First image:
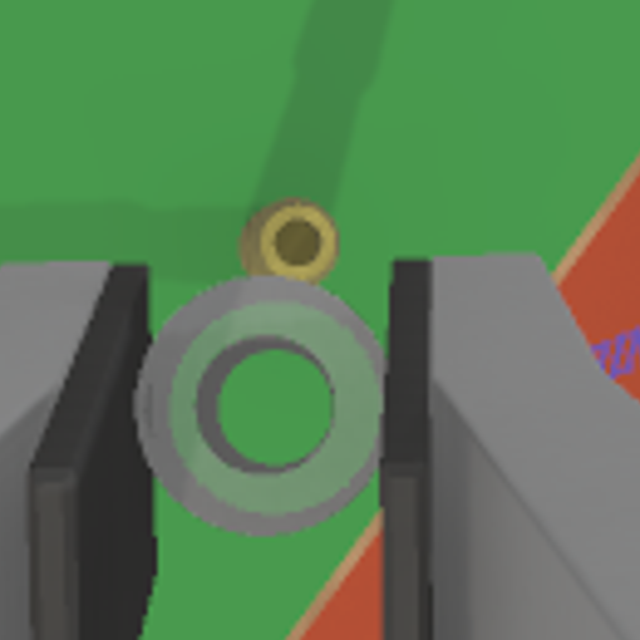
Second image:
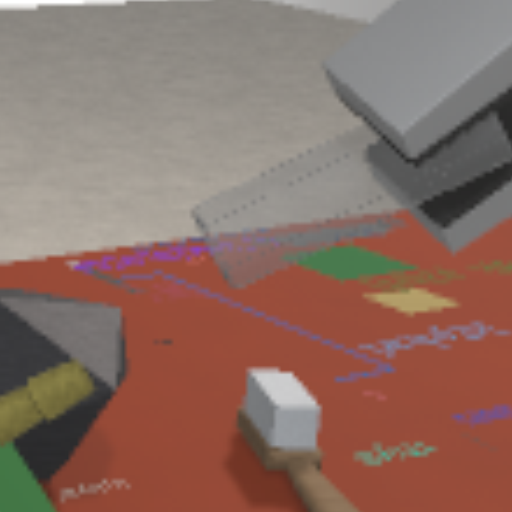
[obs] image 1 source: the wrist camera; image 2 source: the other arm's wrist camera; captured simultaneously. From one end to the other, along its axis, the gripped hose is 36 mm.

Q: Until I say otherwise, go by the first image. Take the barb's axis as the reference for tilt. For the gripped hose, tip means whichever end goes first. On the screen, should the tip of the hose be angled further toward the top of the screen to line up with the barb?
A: Yes
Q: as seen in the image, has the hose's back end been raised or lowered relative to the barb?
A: it's been raised.
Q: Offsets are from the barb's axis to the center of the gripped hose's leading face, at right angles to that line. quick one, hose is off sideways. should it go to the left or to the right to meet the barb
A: to the right
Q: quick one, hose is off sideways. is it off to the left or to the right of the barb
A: to the left
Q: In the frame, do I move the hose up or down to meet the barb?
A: up
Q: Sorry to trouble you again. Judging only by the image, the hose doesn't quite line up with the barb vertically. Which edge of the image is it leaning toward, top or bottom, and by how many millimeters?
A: Bottom, 9.1 mm
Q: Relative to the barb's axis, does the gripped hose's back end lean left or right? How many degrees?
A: 2.8 deg left
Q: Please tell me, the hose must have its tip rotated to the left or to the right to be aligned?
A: To the left.
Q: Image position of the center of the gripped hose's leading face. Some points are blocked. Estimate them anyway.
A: [275, 407]
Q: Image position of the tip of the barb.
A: [298, 242]
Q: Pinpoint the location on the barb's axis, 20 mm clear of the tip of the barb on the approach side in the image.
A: [313, 238]
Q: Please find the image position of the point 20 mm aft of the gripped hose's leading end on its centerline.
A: [270, 406]
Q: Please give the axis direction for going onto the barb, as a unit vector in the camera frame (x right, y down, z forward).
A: [-0.11, 0.11, 0.99]
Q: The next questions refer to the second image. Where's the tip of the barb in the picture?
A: [84, 375]
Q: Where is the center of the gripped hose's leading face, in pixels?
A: [212, 249]
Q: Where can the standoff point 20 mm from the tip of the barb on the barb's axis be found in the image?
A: [229, 296]
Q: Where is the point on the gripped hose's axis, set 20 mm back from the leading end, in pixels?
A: [364, 176]
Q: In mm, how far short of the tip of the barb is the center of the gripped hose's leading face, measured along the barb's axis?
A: 20.4 mm
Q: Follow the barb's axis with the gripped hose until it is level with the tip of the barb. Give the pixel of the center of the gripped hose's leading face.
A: [70, 328]
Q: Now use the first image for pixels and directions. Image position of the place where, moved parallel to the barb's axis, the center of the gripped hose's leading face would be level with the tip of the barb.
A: [263, 395]
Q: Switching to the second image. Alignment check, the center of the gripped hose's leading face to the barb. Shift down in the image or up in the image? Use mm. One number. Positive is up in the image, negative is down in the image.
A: -5.9
